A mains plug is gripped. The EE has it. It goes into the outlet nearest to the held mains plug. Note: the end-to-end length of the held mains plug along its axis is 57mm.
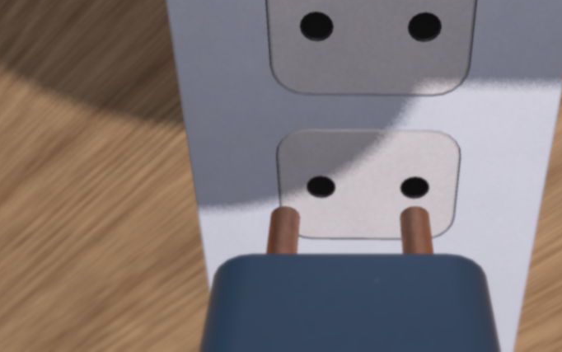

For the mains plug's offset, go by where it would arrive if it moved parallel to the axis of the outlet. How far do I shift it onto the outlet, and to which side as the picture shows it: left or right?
3.4 mm to the right

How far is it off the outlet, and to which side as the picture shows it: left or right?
3.4 mm to the left

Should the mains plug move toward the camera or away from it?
toward

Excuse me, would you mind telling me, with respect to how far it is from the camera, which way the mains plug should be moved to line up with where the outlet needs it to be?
Nearer the camera

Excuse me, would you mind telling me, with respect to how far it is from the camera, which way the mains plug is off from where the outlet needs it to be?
Too far from the camera
